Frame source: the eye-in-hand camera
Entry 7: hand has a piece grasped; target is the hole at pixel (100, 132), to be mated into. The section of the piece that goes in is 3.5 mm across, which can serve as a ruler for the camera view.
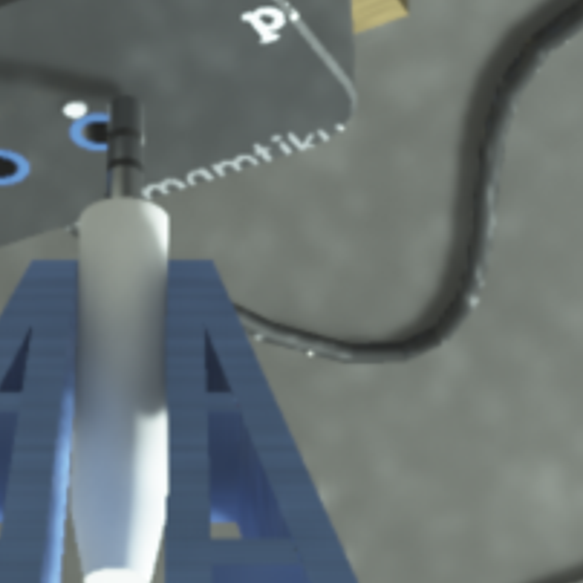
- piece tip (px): (126, 103)
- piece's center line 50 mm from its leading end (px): (117, 575)
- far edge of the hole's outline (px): (100, 143)
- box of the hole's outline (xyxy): [80, 120, 120, 143]
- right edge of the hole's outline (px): (120, 132)
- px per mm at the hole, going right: 9.9
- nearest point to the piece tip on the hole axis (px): (100, 141)
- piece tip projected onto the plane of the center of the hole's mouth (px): (126, 93)

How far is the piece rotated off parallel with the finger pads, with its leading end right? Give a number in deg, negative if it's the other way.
0

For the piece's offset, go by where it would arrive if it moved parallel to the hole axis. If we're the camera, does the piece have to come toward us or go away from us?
away from us

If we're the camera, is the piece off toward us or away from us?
toward us

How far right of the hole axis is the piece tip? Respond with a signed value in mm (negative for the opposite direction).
+2.5

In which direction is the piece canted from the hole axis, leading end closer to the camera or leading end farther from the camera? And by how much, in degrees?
0°
